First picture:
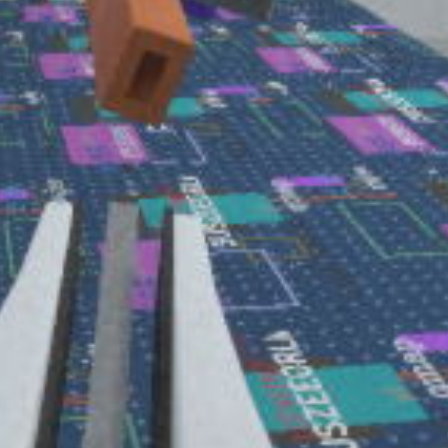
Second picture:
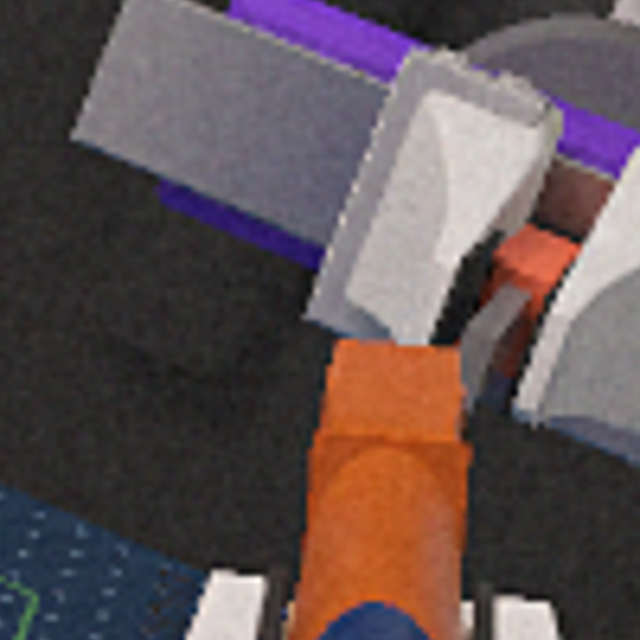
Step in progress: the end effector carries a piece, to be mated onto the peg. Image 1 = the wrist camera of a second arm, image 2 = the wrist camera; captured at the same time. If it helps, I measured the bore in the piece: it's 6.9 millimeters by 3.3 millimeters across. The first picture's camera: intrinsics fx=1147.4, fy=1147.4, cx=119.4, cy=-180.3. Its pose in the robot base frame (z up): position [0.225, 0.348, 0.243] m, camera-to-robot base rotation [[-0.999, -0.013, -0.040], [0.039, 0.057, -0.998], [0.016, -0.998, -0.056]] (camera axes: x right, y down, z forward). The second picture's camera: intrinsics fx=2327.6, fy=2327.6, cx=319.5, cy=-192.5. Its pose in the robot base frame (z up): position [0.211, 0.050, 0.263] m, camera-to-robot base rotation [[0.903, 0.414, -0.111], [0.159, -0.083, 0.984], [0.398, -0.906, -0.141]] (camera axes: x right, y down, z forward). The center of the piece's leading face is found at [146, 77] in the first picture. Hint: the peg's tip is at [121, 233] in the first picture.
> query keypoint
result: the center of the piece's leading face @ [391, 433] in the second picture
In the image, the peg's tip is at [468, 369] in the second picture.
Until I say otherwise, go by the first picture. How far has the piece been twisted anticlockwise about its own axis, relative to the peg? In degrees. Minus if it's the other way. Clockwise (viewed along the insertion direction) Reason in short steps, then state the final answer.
Across its leading end, its midline runs from [114, 66] to [178, 88]
Matched to the peg, that would run from [112, 76] to [180, 78]
So it's rolled about 17° anticlockwise
Final answer: 17
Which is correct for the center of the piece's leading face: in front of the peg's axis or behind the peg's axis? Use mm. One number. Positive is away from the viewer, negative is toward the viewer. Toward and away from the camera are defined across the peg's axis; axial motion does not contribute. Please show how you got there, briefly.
Leading end at [146, 77], peg at [121, 233]
Gap along the axis ≈ 35.4 mm
Pushed straight on, it lands at [137, 235]
Its miss has a component of 1.4 px away from the viewer
Scale that way ≈ 9.32 px/mm
Offset = 1.4 / 9.32 = 0.2 mm
Final answer: 0.2
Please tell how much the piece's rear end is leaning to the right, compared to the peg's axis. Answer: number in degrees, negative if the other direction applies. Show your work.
Leading end at [146, 77]
20 mm back along its center line: [132, 14]
If it were straight, that would be at [150, 17]
The difference has a component of 18.2 px to the left
At about 6.98 px/mm, that's 18.2 / 6.98 = 2.6 mm
Its rear end leans asin(2.6 / 20) = 7° that way, so its leading end points to the right
Final answer: -7
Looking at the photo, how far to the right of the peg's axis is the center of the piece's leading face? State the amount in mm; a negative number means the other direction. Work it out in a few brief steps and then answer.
Leading end at [146, 77], peg at [121, 233]
Gap along the axis ≈ 35.4 mm
Pushed straight on, it lands at [137, 235]
Its miss has a component of 15.6 px to the right
Scale that way ≈ 10.38 px/mm
Offset = 15.6 / 10.38 = 1.5 mm
Final answer: 1.5
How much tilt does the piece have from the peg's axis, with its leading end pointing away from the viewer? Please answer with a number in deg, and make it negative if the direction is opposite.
1
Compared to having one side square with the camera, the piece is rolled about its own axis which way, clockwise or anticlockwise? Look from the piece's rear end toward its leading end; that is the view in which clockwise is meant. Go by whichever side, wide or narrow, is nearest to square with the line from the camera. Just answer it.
Anticlockwise
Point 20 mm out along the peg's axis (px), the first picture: [130, 133]
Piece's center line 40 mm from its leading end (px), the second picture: [380, 593]
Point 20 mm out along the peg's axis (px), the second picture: [439, 405]
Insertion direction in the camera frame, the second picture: [0.17, 0.10, 0.98]
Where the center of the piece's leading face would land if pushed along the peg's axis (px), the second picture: [450, 363]
